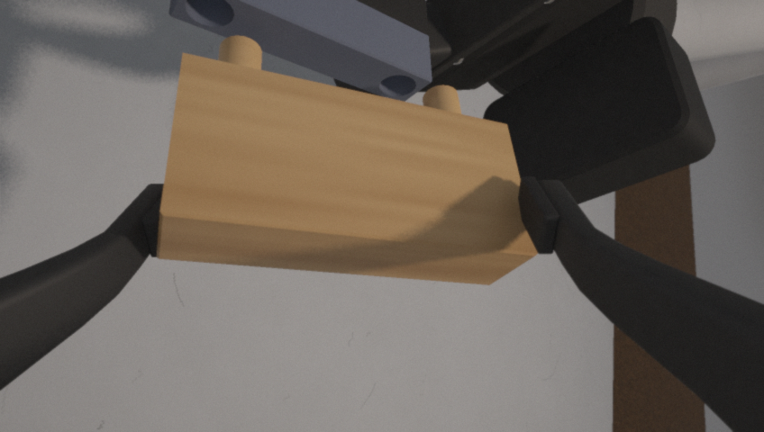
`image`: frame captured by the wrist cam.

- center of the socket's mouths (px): (314, 52)
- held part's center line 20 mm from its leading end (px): (353, 159)
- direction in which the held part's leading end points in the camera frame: [-0.08, -0.88, 0.47]
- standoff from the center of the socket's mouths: 3.6 mm
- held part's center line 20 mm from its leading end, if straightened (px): (349, 167)
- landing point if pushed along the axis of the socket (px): (347, 58)
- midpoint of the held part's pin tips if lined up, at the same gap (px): (314, 68)
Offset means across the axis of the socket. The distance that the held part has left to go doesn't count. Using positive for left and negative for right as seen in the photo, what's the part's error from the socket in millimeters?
-6.4 mm
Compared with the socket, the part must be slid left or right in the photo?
Left
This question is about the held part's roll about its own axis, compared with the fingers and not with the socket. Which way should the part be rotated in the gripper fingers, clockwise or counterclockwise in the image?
Counterclockwise
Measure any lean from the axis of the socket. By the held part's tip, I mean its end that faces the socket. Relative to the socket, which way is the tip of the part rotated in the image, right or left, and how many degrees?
Left, 2 degrees
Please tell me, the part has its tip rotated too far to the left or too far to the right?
Too far to the left.
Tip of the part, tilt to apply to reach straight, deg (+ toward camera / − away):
9°
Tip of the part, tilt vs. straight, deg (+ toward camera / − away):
-9°
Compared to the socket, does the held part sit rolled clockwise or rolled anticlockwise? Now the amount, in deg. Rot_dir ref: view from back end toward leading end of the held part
13° anticlockwise
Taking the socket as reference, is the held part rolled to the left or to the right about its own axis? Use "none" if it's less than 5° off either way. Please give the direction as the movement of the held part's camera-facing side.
left
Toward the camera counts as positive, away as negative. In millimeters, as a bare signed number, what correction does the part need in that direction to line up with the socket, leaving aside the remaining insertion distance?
1.4
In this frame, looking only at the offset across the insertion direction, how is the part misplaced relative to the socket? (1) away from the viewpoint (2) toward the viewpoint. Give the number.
1
